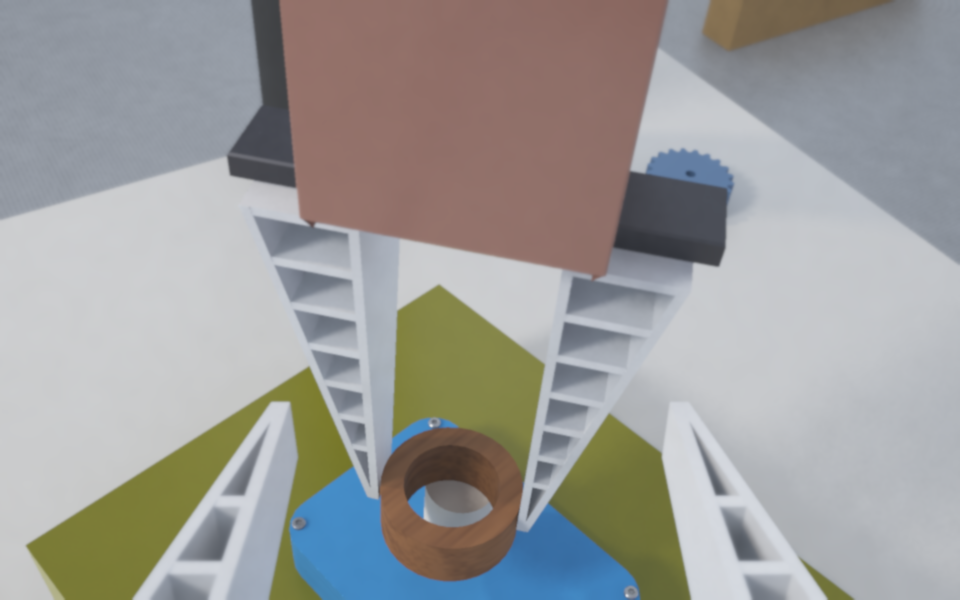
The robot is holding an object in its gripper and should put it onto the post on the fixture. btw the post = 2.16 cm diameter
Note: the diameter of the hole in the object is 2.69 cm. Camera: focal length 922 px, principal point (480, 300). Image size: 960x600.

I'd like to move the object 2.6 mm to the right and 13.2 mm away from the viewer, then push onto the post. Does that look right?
Yes. It's already straight, so go ahead.
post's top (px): (461, 482)
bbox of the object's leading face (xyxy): [380, 462, 516, 581]
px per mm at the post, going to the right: 3.3
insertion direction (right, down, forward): [-0.07, 0.71, 0.70]
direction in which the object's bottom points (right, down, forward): [-0.07, 0.71, 0.70]
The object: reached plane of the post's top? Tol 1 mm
yes
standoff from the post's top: 0.1 mm
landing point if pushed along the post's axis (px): (449, 519)
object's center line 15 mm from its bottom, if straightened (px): (451, 490)
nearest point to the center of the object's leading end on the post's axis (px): (461, 482)
